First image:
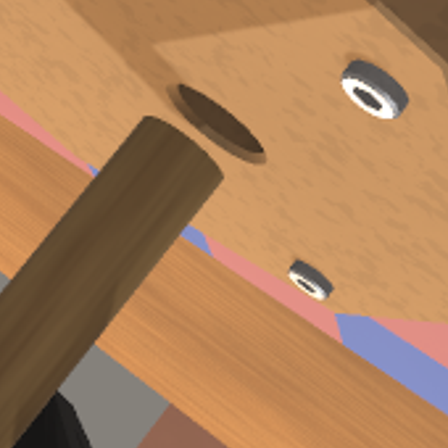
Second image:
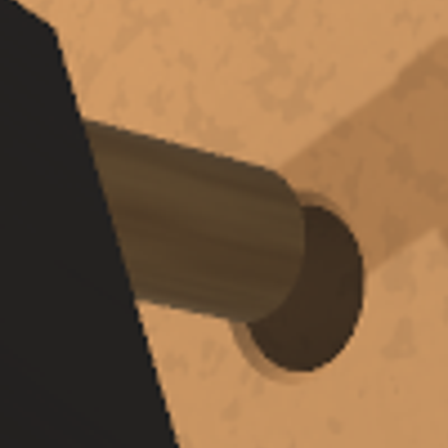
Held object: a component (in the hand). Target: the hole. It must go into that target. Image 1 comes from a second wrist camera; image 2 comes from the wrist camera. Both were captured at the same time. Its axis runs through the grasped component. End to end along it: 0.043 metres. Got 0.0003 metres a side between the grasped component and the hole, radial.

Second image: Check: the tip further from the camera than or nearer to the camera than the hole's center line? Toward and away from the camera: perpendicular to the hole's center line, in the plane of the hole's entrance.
Further
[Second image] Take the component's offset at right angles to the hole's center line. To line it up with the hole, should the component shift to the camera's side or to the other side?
the camera's side
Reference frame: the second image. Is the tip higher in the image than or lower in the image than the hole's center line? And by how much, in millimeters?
Higher, 1.6 mm
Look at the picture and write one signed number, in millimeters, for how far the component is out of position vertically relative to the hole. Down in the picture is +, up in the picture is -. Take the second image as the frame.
-1.6 mm
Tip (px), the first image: [183, 148]
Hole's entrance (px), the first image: [216, 124]
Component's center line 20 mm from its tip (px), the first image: [27, 342]
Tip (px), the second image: [247, 242]
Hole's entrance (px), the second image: [295, 285]
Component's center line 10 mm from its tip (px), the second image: [124, 213]
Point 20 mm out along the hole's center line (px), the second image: [43, 227]
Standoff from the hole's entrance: 2.8 mm
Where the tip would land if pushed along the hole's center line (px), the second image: [279, 250]
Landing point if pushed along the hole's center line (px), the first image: [203, 123]
